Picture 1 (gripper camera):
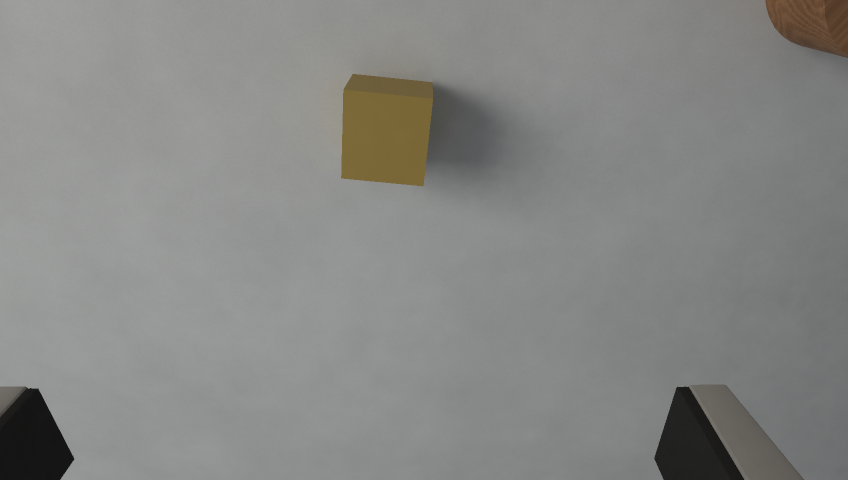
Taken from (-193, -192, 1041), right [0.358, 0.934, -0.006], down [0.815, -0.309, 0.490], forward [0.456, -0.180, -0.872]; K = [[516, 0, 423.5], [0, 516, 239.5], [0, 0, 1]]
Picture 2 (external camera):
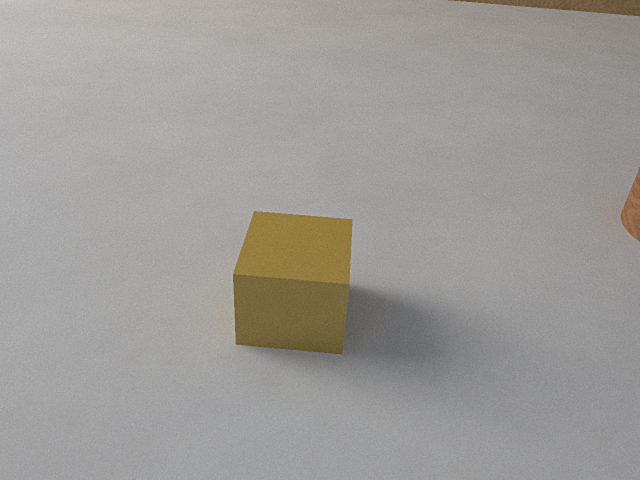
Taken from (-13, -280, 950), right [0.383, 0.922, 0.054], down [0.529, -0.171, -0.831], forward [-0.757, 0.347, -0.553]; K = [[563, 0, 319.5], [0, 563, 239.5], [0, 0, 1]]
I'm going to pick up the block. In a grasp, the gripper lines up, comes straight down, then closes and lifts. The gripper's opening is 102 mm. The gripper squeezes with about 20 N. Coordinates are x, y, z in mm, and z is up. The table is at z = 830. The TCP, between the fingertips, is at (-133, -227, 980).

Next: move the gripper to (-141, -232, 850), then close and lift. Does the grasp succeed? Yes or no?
Yes

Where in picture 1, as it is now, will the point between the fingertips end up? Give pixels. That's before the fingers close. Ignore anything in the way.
(379, 139)

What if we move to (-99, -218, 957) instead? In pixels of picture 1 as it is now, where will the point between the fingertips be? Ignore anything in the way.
(465, 426)
